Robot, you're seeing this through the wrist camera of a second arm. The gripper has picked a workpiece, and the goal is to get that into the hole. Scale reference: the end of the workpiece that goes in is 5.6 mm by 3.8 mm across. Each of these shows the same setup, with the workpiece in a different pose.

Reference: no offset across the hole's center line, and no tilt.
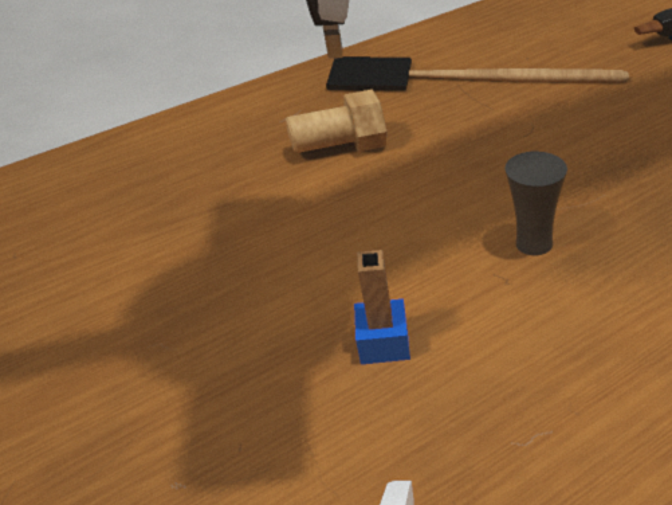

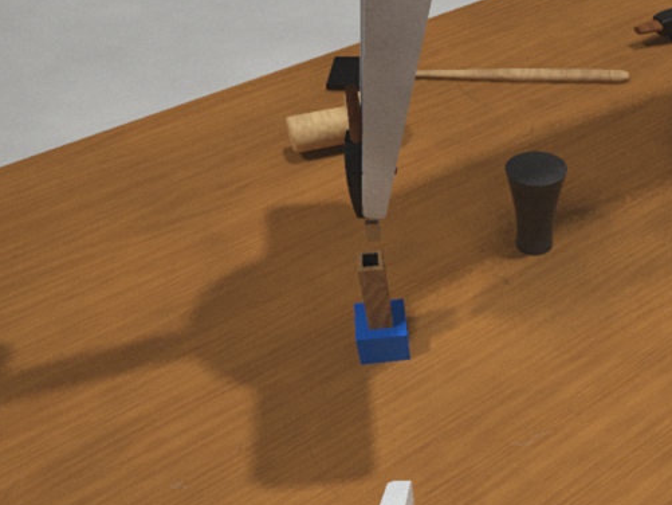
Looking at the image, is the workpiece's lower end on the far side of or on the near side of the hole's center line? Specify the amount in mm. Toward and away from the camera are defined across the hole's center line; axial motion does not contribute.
near side, 2.5 mm

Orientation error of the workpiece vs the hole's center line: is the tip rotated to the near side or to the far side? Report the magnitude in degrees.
near side, 6.1°

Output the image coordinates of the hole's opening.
x=370, y=259

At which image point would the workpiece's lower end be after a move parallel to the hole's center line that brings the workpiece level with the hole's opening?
x=378, y=263
